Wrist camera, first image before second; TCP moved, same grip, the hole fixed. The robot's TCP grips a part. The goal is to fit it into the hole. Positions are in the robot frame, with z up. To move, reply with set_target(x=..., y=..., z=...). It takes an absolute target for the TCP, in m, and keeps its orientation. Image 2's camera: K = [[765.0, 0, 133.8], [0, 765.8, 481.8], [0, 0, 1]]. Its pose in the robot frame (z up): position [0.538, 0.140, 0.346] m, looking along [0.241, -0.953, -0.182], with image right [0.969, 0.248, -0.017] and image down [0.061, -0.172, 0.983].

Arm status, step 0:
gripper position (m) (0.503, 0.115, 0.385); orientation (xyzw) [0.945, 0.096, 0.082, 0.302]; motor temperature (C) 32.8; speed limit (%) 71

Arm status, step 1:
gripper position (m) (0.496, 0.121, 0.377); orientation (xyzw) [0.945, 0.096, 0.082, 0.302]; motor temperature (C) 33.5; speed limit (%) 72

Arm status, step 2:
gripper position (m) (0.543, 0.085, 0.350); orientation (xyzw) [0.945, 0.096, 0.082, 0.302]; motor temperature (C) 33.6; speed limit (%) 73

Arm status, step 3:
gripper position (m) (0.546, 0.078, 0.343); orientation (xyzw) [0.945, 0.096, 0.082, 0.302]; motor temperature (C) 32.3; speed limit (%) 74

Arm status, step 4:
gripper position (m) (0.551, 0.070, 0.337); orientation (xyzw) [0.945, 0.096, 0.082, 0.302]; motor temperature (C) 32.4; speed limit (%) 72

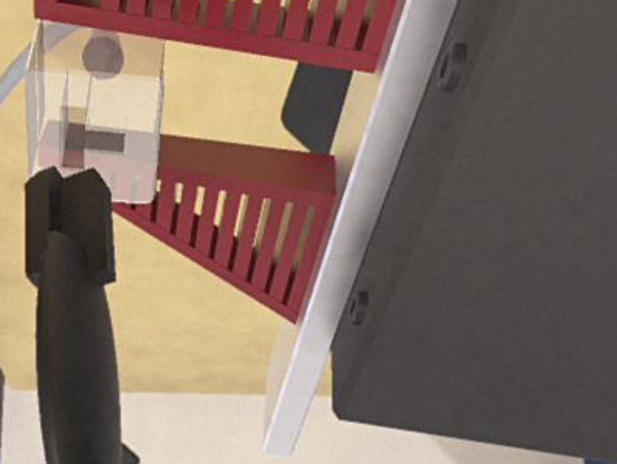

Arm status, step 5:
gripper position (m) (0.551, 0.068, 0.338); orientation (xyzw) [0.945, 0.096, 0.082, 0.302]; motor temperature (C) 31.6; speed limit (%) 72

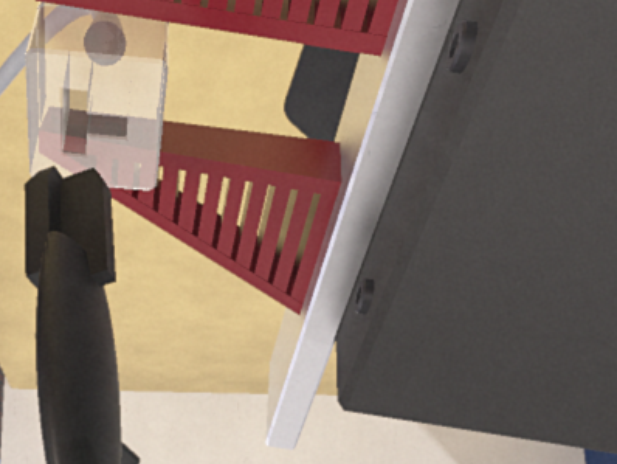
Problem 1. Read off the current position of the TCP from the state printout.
(0.551, 0.068, 0.338)

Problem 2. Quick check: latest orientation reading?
[0.945, 0.096, 0.082, 0.302]

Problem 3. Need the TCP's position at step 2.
(0.543, 0.085, 0.350)

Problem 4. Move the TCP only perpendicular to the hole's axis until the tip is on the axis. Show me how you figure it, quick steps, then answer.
Now at (0.551, 0.068, 0.338)
Move by (0.002, -0.002, 0.001)
x: 0.551 + 0.002 = 0.553
y: 0.068 - 0.002 = 0.066
z: 0.338 + 0.001 = 0.339
=> set_target(x=0.553, y=0.066, z=0.339)
